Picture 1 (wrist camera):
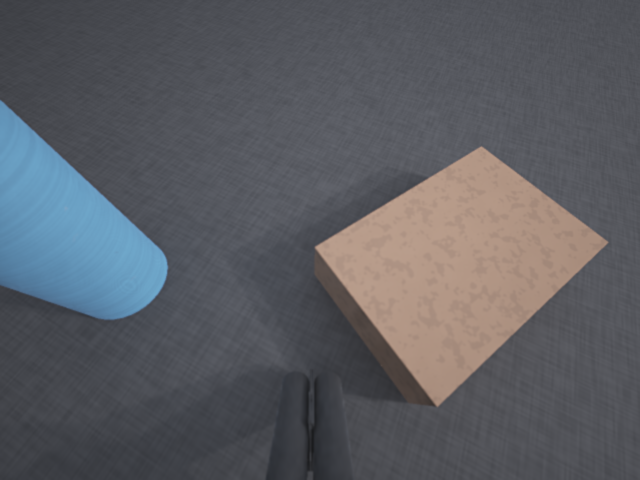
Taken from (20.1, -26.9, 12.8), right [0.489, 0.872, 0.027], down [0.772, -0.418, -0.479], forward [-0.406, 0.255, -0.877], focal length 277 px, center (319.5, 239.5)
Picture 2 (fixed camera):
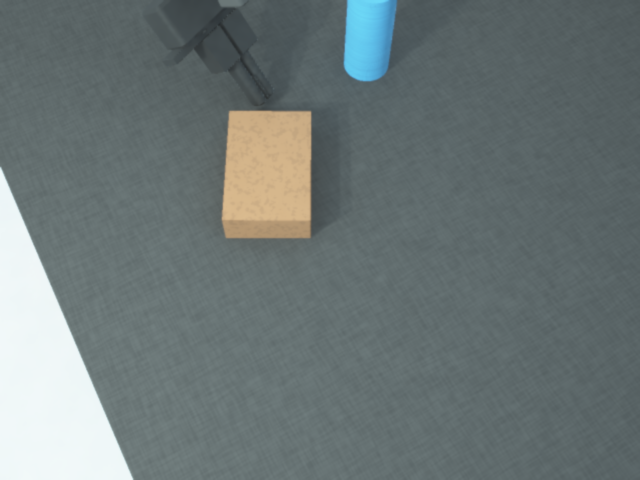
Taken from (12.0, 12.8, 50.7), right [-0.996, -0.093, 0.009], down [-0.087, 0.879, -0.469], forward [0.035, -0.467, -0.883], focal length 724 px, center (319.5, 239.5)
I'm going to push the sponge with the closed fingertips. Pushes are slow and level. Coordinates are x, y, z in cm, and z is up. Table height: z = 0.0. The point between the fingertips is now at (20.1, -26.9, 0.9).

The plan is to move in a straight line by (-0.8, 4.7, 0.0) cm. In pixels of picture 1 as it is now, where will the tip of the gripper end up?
(397, 309)

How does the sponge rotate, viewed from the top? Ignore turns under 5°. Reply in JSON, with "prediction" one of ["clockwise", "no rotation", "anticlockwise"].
{"prediction": "no rotation"}

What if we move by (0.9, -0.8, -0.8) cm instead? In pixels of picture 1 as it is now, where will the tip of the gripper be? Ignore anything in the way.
(306, 423)

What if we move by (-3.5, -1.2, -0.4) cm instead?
(248, 324)
